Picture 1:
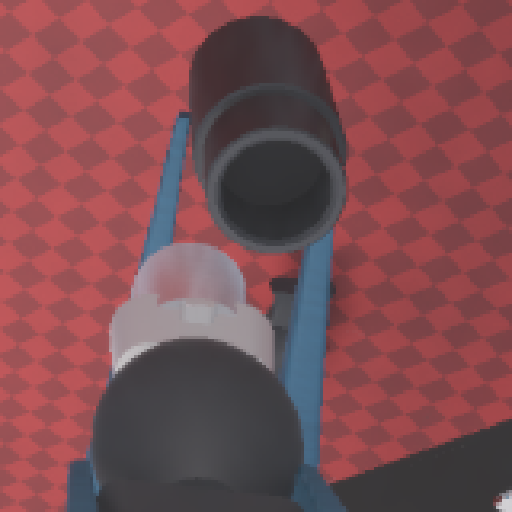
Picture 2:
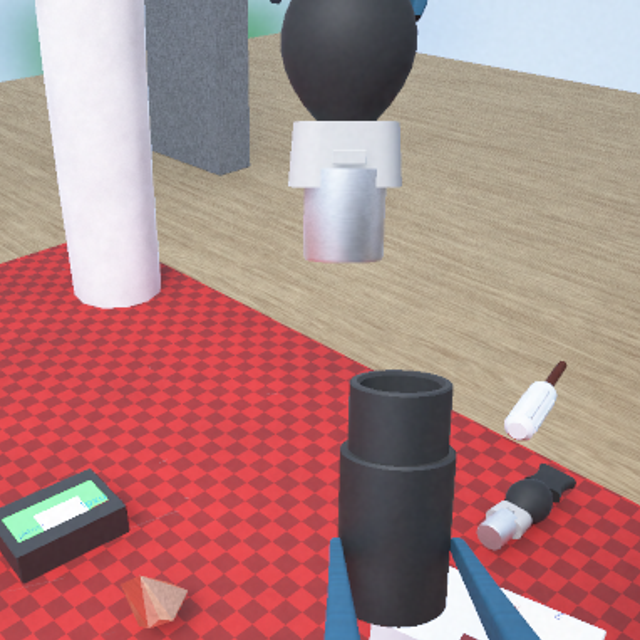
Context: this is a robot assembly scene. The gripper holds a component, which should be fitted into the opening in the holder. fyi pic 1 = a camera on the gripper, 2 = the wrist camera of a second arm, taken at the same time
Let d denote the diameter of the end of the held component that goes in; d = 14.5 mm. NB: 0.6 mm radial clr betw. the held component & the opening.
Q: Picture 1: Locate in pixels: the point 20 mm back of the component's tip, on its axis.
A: (192,368)
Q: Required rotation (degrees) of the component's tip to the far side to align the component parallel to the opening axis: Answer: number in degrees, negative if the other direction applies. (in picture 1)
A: 0.0
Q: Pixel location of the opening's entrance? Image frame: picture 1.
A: (276,192)
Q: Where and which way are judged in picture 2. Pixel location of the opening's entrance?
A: (400,381)
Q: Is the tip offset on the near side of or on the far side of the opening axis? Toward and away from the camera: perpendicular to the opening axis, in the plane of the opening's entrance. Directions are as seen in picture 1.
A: far side
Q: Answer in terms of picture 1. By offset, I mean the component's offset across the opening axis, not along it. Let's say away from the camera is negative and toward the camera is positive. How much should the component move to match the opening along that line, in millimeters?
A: +2 mm
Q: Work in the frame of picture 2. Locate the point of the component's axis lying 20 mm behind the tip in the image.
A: (345,143)
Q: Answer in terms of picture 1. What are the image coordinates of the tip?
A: (189,289)
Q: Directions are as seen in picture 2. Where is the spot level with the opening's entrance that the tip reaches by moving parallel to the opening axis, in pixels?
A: (339,387)
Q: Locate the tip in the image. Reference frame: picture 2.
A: (343,259)
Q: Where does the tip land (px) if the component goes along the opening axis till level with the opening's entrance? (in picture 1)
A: (185,212)
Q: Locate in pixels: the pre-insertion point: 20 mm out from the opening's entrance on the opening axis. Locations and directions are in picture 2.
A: (405,278)
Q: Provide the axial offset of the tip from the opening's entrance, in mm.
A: 24 mm
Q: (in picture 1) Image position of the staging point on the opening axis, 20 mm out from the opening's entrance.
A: (287,255)
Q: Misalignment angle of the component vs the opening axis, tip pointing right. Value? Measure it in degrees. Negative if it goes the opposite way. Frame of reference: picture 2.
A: 0.0
